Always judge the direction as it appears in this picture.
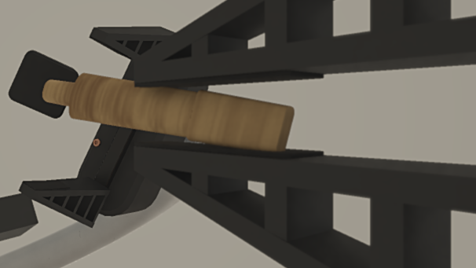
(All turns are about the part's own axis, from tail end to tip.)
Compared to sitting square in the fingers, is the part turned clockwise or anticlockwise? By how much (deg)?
14° clockwise
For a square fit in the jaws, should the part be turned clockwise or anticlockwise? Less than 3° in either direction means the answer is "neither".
Anticlockwise
